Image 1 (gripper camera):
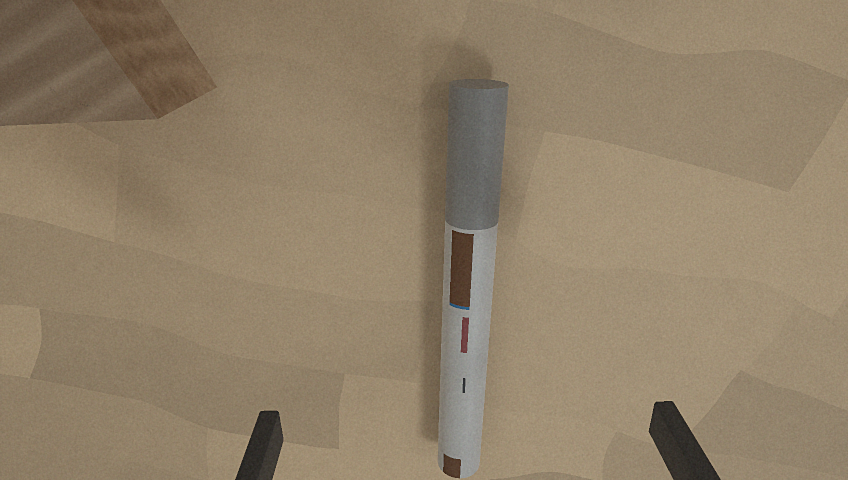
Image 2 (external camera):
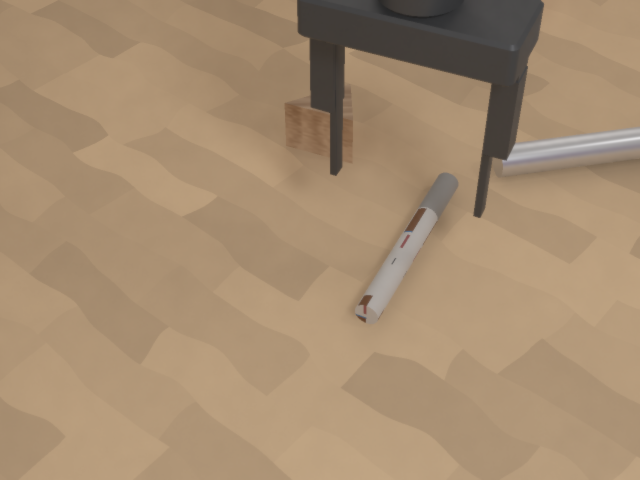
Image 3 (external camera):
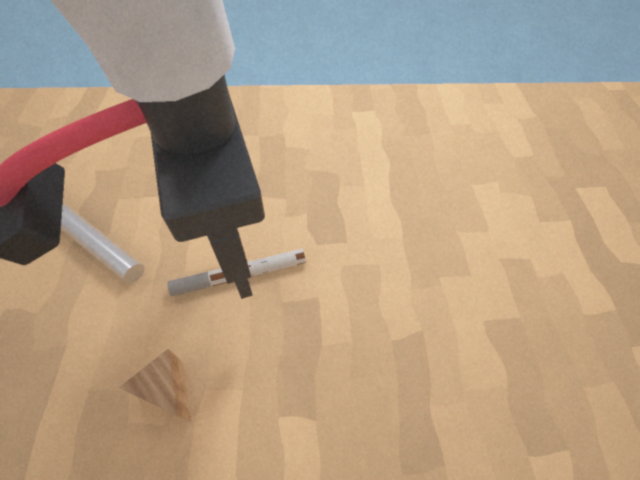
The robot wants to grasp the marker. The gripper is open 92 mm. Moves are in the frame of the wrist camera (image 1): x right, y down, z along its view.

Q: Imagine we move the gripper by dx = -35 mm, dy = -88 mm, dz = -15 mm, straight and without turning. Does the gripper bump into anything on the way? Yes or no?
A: Yes
